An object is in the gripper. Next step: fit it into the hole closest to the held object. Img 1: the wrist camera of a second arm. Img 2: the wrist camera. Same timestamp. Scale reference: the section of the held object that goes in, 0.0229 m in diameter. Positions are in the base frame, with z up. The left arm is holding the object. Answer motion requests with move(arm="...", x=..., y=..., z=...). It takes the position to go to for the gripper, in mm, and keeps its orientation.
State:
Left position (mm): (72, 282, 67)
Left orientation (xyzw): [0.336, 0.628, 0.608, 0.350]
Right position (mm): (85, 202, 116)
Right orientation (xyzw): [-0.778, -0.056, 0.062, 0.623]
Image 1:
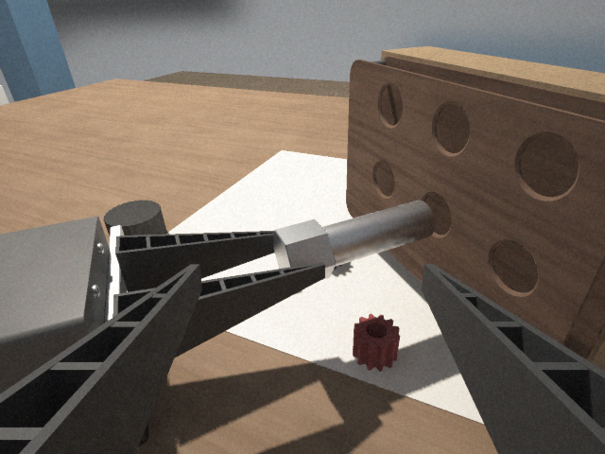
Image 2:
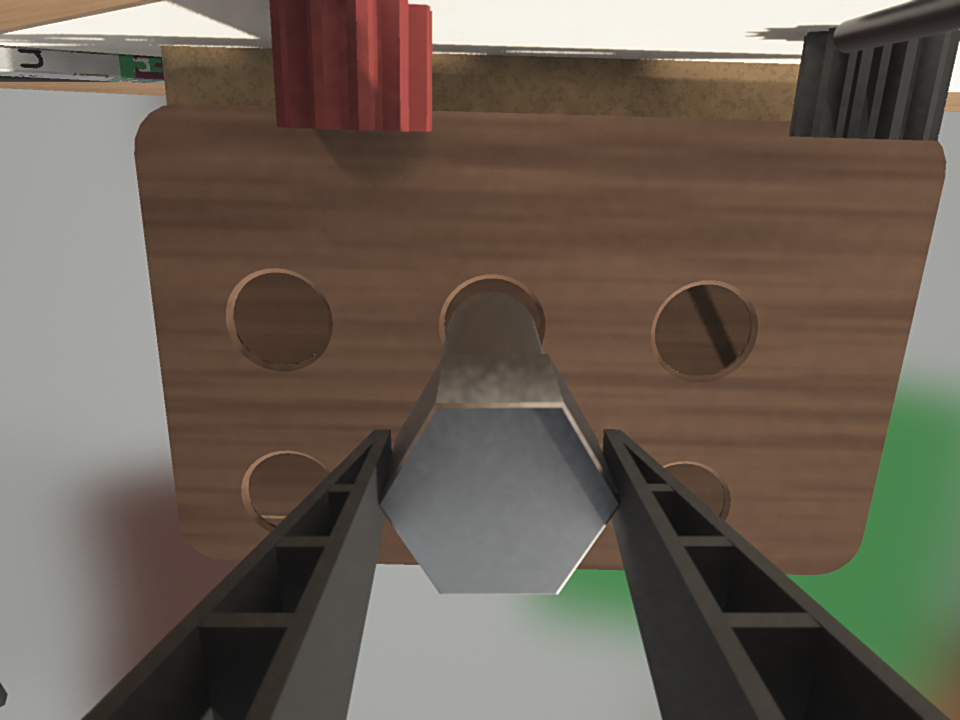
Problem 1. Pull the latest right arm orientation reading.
[-0.778, -0.056, 0.062, 0.623]
